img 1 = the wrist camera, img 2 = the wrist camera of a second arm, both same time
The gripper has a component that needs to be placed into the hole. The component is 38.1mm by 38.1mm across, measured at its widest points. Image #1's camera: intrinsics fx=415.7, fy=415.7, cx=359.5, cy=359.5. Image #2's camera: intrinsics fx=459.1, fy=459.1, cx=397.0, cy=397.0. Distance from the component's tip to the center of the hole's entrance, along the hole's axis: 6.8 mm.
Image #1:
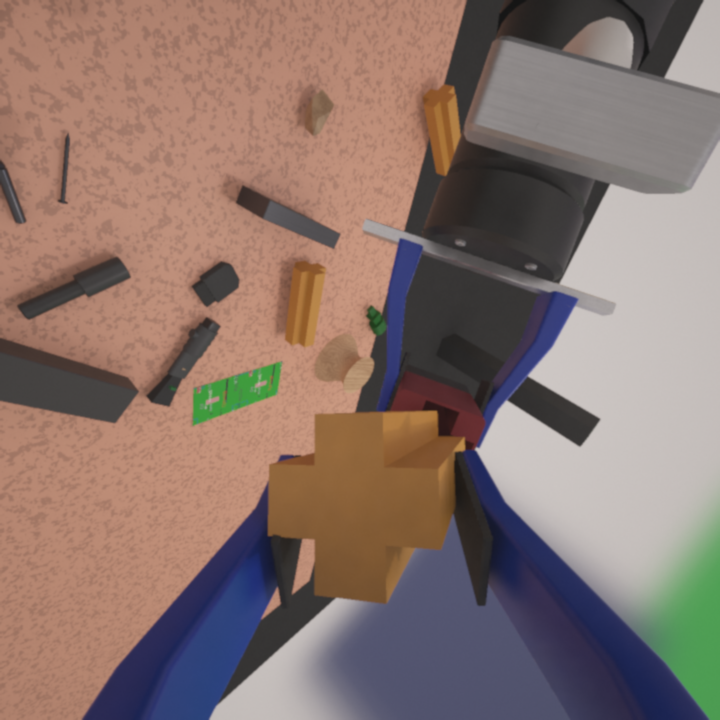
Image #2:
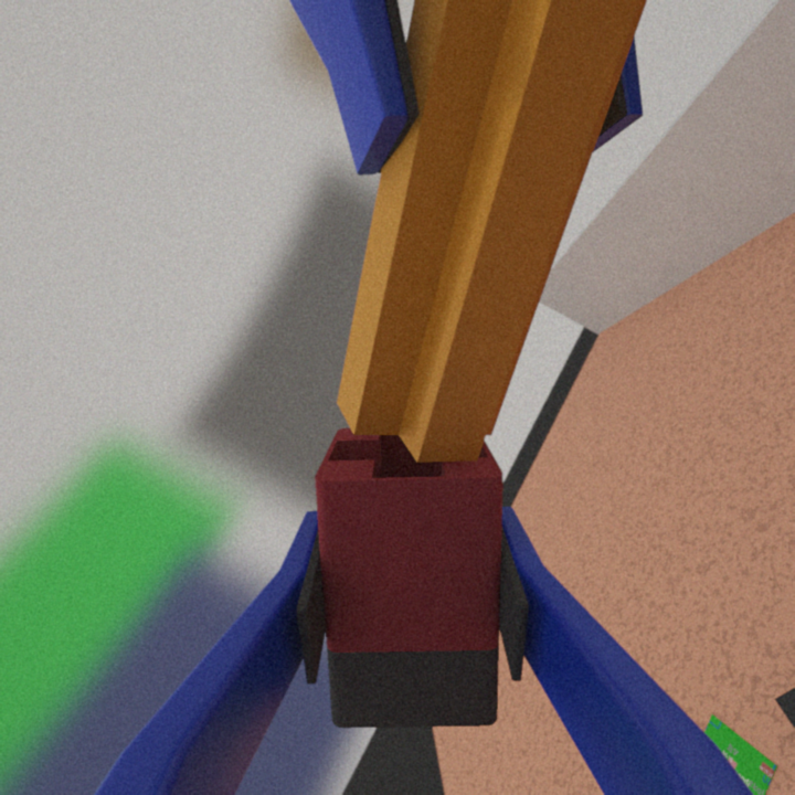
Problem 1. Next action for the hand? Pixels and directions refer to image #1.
Tilt the component's tail end 8° right and 17° farther from the camera, pivoting on its tip. Roll it 23° clockwise, as seen from its tail end. Move the component 3.3 mm right and 2.2 mm closer to the camera. Then slide it straight in.
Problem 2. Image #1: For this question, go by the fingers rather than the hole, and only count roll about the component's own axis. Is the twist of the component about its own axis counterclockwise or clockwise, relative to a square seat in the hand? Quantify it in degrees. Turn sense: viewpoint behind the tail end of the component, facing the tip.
1° clockwise
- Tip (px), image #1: (420, 454)
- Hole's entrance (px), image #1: (427, 443)
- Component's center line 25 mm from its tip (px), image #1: (411, 461)
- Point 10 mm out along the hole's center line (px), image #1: (428, 452)
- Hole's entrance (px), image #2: (407, 448)
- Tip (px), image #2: (415, 419)
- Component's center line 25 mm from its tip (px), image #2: (440, 327)
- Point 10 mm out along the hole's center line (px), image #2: (406, 410)
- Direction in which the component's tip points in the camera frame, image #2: [-0.22, 0.89, 0.40]
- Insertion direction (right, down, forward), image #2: [0.03, 0.98, 0.21]
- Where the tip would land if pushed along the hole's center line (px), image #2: (415, 444)
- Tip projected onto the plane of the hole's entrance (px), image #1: (420, 448)
